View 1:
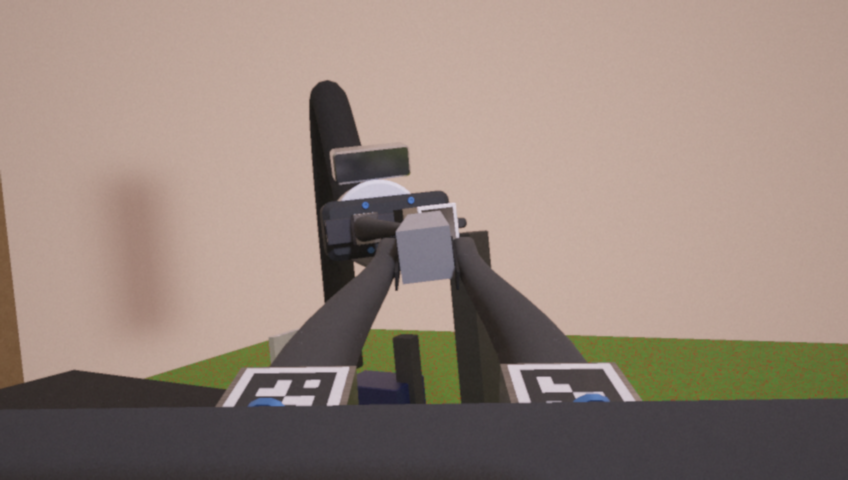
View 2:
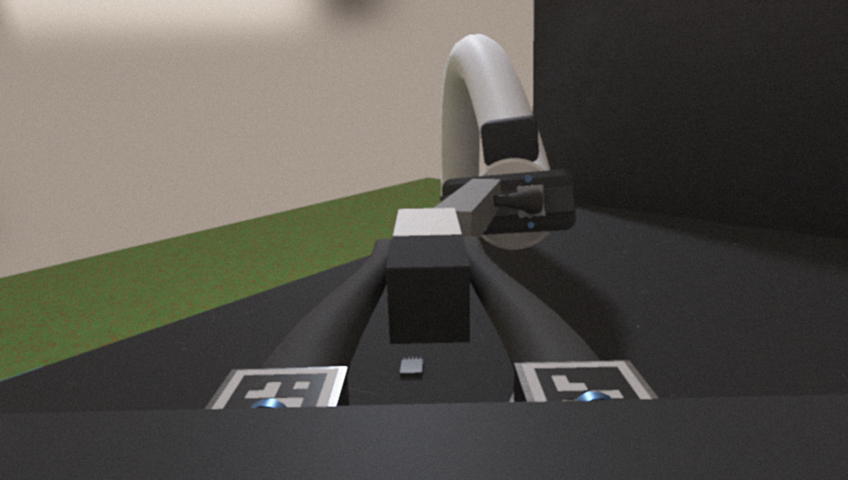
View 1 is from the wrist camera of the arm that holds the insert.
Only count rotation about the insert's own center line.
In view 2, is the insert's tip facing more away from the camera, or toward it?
toward
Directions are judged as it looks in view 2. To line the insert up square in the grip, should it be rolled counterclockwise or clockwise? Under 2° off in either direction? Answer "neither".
counterclockwise
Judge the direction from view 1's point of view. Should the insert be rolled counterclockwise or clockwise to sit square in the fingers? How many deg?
clockwise, 6°
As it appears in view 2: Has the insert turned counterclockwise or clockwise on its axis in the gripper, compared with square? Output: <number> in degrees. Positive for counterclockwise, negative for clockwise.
-6
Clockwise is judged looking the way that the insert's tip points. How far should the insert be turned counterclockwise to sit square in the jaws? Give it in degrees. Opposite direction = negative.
-6
